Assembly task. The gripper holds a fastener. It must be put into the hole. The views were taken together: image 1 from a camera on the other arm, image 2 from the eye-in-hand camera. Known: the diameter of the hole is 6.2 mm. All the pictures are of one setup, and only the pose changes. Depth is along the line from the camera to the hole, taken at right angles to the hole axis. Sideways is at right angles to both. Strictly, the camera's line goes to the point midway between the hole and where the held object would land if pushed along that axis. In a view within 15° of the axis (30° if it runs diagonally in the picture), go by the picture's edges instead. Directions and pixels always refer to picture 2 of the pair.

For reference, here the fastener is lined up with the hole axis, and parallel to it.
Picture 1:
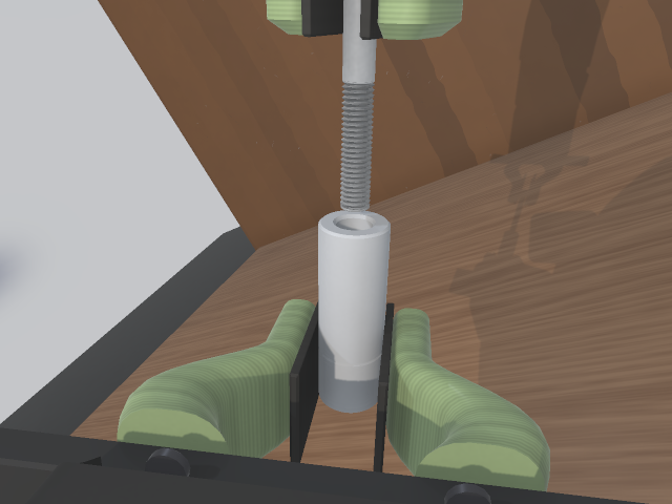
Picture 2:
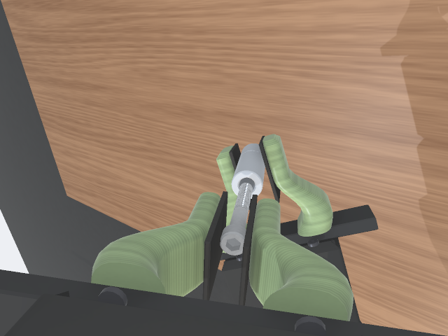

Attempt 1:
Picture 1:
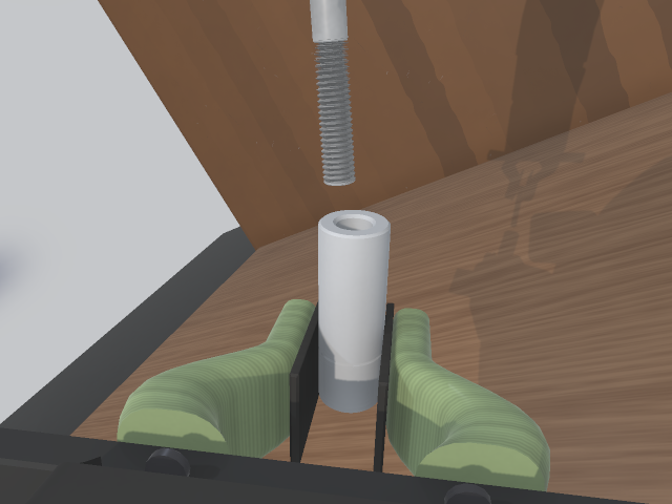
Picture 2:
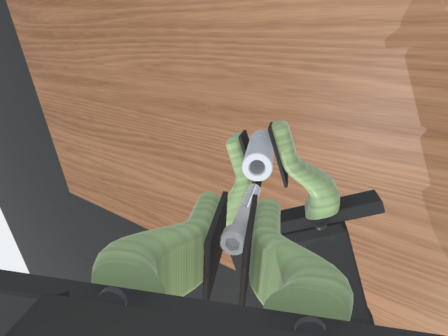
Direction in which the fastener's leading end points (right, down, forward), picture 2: [0.24, -0.34, 0.91]

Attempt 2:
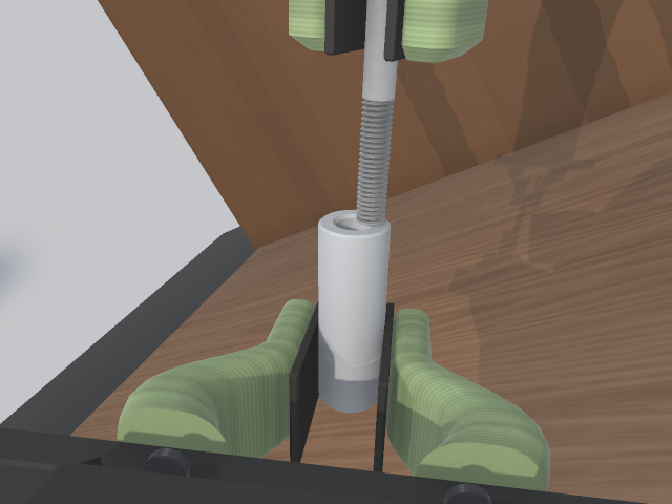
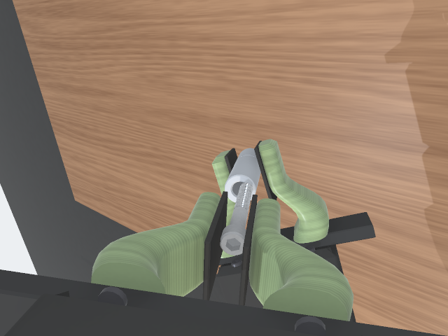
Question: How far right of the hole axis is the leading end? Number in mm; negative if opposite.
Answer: +2.1
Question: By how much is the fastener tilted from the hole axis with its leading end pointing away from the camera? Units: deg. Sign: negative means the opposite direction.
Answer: -1
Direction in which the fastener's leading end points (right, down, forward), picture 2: [0.15, -0.36, 0.92]

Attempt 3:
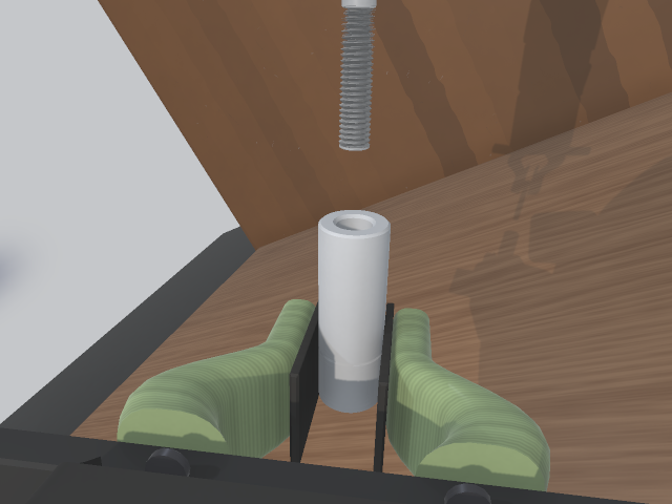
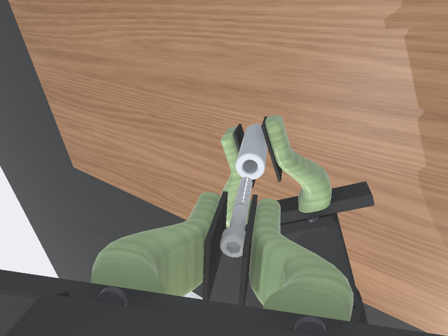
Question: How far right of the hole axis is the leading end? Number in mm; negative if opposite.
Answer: -0.3
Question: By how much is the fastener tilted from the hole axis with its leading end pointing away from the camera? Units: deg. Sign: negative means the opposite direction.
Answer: 0
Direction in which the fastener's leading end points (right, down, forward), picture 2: [0.15, -0.44, 0.89]

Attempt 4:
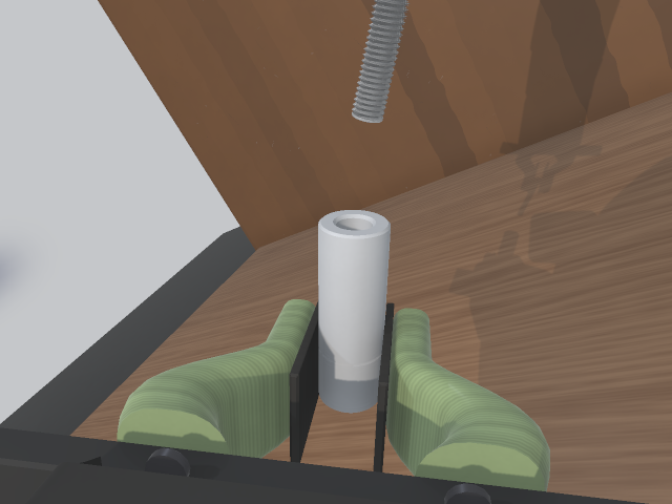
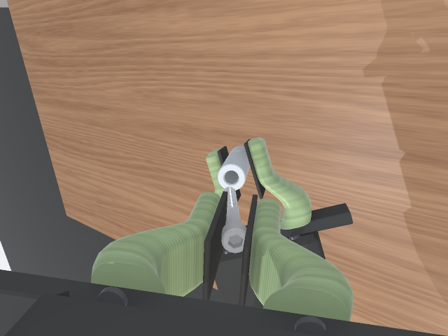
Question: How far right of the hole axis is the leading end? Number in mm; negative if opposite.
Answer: +1.7
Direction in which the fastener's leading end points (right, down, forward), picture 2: [-0.03, -0.29, 0.96]
